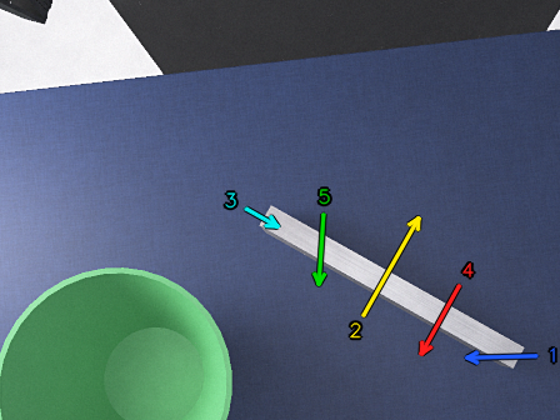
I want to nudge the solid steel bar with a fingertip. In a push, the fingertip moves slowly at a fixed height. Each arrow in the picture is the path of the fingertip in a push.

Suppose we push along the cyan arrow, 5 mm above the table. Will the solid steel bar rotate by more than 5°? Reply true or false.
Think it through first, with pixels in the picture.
The push goes from [246, 208] to [277, 226].
In the picture, it goes mostly right.
The center of mass is at [389, 287].
The push's line passes through the center of mass.
Pushing right, through the center of mass, slides it with almost no turn.
Answer: false
